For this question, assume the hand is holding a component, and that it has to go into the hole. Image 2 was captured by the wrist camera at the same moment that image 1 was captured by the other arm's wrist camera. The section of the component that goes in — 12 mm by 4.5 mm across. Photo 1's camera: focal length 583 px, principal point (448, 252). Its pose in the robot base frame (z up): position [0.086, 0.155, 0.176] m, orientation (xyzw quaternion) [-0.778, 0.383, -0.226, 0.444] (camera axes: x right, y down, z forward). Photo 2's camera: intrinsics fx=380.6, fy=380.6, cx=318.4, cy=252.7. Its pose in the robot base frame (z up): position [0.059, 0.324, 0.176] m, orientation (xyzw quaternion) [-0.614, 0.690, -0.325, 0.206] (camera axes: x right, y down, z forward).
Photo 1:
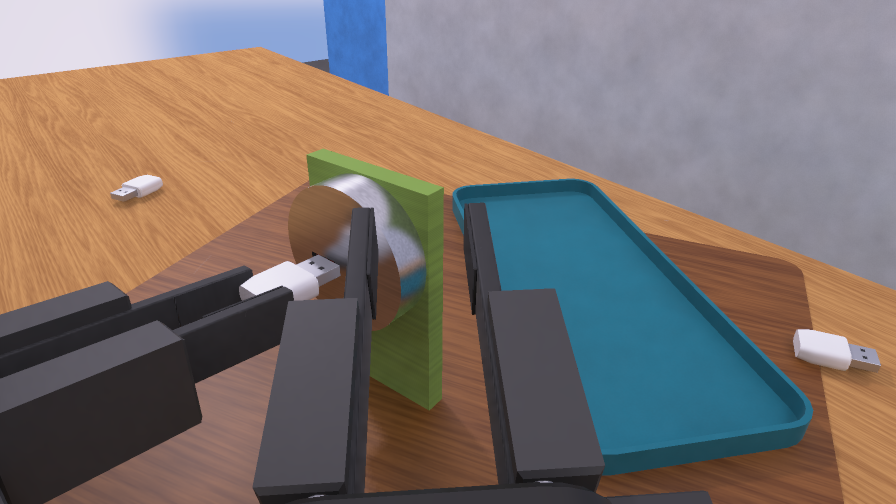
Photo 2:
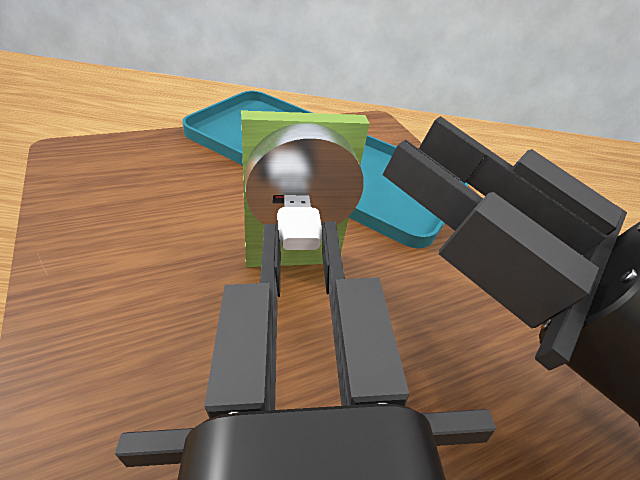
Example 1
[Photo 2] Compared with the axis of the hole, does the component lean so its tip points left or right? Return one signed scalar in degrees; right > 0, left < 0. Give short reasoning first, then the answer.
Tip at (296, 198)
30 mm back along its center line: (301, 240)
If it were straight, that would be at (304, 241)
The difference has a component of 3.3 px left
At about 2.34 px/mm, that's 3.3 / 2.34 = 1.4 mm
Its tail end leans asin(1.4 / 30) = 3° that way, so its tip points right
Answer: 3
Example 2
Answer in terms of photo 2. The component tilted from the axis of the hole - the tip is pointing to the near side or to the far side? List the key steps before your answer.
Tip at (296, 198)
30 mm back along its center line: (301, 240)
If it were straight, that would be at (304, 241)
The difference has a component of 1.5 px to the near side
At about 1.66 px/mm, that's 1.5 / 1.66 = 0.9 mm
Its tail end leans asin(0.9 / 30) = 2° that way, so its tip points to the far side
Answer: far side
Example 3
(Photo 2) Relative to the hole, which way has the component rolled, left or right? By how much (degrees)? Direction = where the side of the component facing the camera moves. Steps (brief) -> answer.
Across its tip, its midline runs from (283, 198) to (308, 199)
Matched to the hole, that would run from (283, 198) to (308, 199)
So it's rolled about 0°
Answer: 0 degrees
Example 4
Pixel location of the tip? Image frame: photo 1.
(329, 264)
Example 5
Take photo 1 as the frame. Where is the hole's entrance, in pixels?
(323, 262)
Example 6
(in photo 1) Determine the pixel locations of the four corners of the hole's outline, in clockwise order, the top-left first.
(311, 251), (335, 262), (336, 273), (313, 262)
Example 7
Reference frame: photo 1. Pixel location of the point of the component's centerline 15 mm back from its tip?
(295, 281)
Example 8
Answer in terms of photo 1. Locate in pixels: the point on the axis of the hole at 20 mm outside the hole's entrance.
(280, 285)
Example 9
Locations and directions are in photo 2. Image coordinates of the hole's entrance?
(285, 199)
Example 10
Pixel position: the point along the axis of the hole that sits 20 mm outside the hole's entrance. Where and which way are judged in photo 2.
(290, 226)
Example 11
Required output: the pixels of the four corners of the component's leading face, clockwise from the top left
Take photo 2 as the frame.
(284, 194), (309, 195), (308, 202), (283, 202)
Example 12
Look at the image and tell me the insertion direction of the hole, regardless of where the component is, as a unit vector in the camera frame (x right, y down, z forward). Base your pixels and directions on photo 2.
[-0.16, -0.71, 0.68]
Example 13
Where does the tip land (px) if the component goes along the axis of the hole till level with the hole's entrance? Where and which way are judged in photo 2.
(296, 196)
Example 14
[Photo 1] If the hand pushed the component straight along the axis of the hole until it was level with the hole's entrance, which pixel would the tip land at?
(332, 263)
